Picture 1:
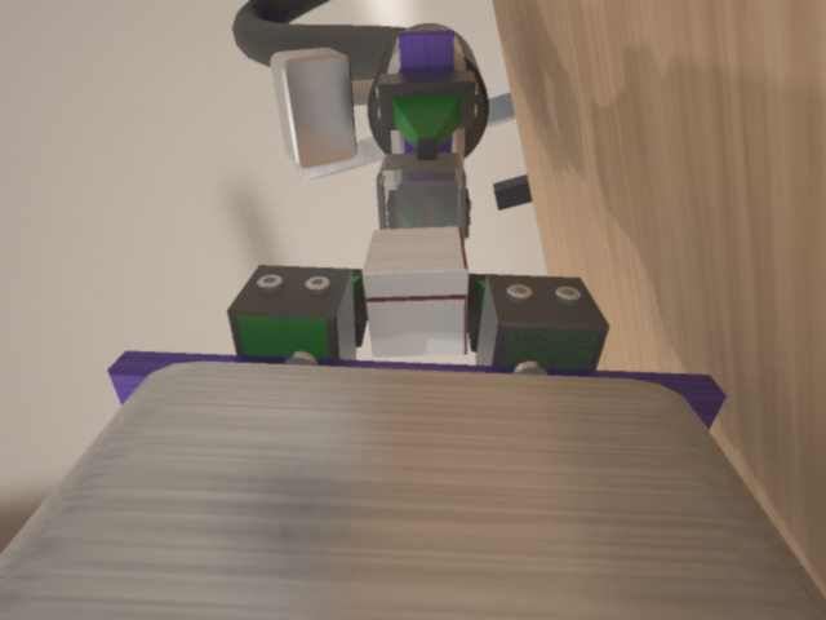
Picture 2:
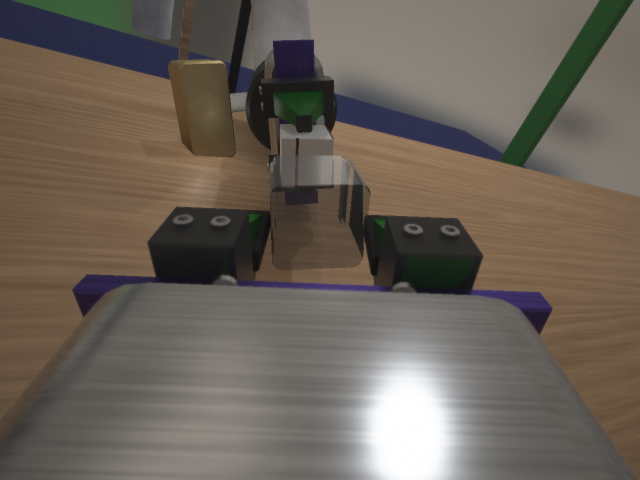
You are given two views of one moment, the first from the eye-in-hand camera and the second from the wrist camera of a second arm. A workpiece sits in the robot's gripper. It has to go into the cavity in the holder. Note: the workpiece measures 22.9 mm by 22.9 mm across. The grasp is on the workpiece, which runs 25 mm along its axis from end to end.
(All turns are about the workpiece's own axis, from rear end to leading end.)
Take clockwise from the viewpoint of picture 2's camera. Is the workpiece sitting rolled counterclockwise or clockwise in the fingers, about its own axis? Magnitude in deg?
Clockwise, 5 degrees
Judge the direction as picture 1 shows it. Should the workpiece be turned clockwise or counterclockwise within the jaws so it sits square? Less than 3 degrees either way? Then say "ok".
Clockwise
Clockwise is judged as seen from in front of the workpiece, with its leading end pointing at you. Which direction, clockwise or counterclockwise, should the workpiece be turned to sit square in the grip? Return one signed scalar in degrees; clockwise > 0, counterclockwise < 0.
-5
